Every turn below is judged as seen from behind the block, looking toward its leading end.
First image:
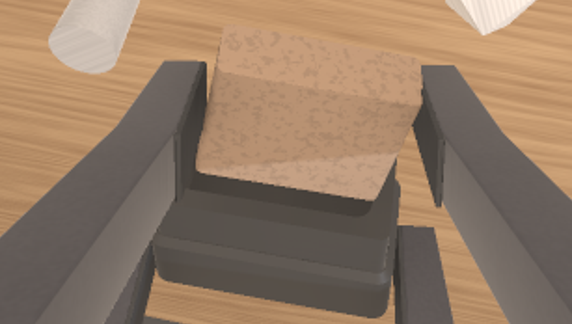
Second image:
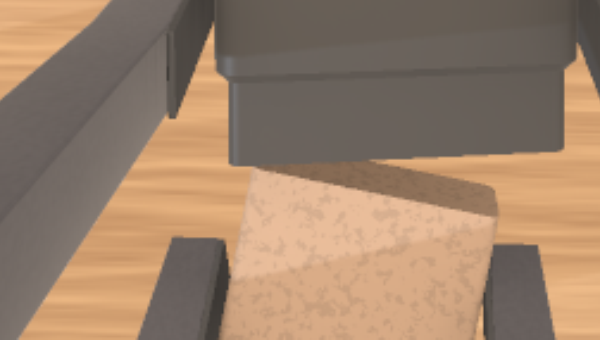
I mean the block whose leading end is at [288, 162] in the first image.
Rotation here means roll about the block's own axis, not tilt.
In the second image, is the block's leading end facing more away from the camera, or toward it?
toward
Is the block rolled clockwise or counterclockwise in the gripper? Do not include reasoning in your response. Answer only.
clockwise
